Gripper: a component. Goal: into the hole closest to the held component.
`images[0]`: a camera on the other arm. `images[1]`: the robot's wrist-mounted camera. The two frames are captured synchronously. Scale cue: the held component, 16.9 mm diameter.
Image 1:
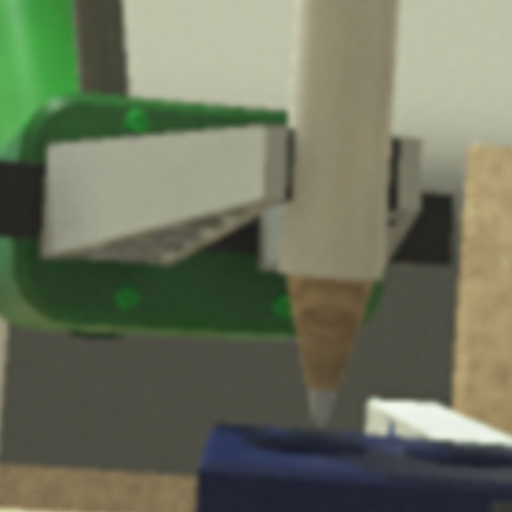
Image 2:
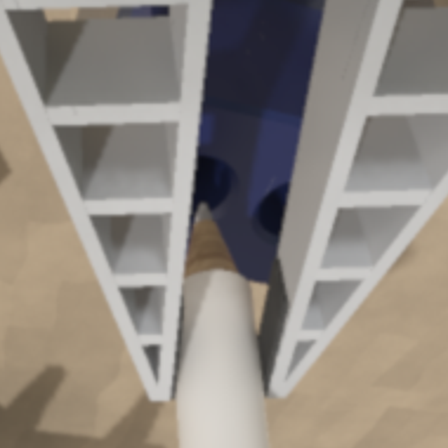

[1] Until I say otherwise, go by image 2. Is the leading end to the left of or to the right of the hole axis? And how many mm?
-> right, 2.1 mm
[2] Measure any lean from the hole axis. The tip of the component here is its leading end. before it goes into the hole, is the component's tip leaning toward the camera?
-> yes
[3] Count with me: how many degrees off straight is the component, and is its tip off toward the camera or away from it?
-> 2.0 degrees, toward the camera.
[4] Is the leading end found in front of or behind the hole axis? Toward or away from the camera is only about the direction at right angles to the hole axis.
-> behind
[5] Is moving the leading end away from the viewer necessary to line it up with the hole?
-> no
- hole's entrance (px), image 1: (303, 445)
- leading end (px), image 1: (320, 427)
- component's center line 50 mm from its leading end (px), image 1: (340, 118)
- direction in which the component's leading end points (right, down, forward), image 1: [-0.07, 1.00, -0.05]
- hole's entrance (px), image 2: (191, 193)
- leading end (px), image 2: (202, 206)
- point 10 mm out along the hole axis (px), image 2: (195, 227)
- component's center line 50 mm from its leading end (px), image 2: (220, 403)
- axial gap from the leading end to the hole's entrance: 3.1 mm
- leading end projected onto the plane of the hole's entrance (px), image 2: (201, 195)
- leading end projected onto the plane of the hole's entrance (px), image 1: (319, 447)
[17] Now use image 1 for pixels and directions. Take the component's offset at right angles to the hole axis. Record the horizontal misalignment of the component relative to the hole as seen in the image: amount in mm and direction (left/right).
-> 2.4 mm right
